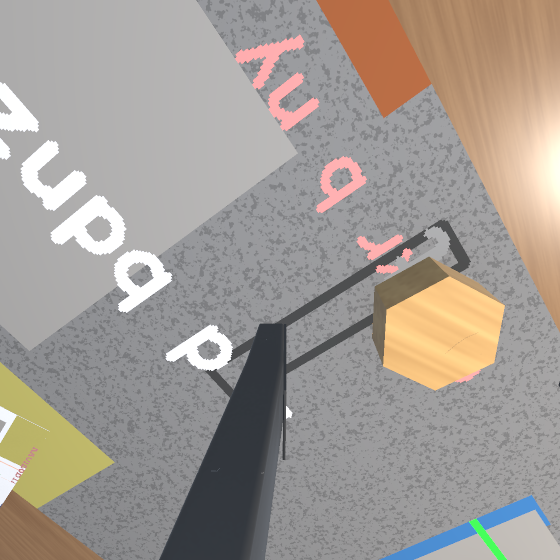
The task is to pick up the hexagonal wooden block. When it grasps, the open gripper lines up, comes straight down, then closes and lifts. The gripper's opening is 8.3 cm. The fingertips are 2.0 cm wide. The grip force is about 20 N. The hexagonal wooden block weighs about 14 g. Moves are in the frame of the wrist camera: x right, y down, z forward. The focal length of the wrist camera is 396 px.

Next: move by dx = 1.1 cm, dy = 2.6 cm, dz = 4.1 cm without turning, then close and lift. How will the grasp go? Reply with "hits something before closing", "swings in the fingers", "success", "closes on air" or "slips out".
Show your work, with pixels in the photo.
Open fingertips: [311, 399] and [520, 402]
Their height above the table: 0.6 cm
Way in: clear.
Between the pads: nothing. They close 0.5 cm to the side of it.
Answer: closes on air

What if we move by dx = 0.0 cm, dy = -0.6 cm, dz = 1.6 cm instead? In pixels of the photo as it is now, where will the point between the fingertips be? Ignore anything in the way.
[408, 329]

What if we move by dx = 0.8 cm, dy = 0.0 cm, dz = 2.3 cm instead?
[425, 344]

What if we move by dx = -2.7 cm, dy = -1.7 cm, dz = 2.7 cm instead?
[325, 293]

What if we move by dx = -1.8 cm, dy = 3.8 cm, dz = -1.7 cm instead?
[380, 518]

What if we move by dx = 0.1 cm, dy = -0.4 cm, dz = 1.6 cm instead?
[410, 333]
